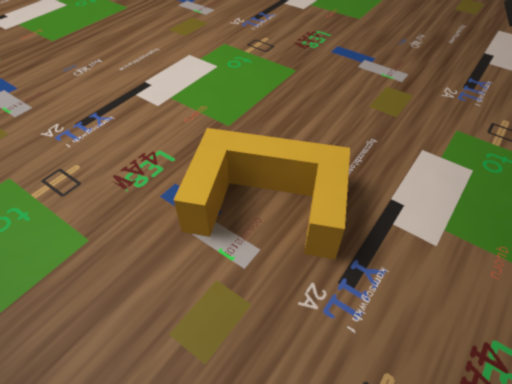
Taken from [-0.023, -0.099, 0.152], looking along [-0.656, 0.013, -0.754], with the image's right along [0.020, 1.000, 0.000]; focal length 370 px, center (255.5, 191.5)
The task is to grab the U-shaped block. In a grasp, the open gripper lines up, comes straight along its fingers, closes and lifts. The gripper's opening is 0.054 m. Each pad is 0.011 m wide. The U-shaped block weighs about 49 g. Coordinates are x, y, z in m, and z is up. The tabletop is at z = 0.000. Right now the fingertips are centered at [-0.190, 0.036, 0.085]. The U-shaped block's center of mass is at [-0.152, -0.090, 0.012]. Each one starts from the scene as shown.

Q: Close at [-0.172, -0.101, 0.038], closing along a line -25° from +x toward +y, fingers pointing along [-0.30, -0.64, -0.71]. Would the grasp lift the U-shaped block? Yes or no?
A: No

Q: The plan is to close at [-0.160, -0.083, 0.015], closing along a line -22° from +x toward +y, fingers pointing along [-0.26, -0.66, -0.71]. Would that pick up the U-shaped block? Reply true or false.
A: true

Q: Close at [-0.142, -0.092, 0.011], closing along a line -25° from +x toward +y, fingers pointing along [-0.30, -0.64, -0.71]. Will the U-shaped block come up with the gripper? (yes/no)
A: no

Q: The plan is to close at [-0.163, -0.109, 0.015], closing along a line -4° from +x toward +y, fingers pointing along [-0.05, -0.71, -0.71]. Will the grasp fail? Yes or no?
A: No
